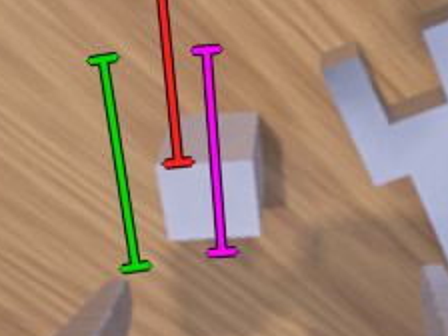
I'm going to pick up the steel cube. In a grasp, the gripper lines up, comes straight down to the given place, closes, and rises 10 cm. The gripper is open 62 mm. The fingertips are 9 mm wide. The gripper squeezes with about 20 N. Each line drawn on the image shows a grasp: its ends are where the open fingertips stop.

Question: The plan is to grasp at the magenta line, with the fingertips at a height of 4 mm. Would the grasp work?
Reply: Yes.
